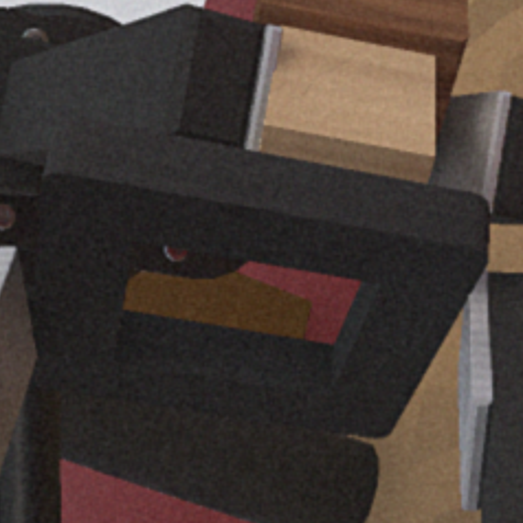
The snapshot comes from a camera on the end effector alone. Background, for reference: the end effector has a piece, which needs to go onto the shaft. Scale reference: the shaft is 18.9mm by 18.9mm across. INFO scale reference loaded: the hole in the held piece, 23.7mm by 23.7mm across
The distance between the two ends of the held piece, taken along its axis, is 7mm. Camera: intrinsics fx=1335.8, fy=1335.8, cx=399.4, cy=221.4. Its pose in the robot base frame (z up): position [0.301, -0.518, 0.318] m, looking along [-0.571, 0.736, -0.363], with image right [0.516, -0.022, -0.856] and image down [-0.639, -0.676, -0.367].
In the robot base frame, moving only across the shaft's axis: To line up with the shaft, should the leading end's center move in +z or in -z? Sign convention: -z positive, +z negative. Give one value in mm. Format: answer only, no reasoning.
8
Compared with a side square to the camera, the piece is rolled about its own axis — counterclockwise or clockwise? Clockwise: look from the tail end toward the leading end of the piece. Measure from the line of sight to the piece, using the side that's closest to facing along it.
clockwise
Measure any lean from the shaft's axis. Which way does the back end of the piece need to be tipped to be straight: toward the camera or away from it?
The back end needs to be tipped toward the camera.
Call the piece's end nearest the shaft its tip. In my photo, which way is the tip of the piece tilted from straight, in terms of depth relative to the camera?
Toward the camera
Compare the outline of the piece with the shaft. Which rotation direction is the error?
Clockwise
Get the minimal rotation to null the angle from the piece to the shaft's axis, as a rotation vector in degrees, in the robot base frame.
[-6, 1, 12]
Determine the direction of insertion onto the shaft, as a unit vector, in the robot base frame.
[0.00, 1.00, -0.05]
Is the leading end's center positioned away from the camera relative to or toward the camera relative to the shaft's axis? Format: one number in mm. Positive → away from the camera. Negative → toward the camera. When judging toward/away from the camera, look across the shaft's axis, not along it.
-1
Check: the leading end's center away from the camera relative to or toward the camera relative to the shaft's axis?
toward
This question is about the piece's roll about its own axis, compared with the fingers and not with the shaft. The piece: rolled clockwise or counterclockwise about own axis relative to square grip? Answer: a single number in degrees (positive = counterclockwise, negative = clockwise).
-13
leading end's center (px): (246, 271)
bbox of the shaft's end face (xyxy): [239, 124, 435, 278]
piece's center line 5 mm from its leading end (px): (241, 311)
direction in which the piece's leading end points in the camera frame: [0.04, -0.81, 0.58]
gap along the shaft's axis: 13 mm
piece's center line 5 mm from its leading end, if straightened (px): (241, 304)
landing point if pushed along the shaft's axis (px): (259, 189)
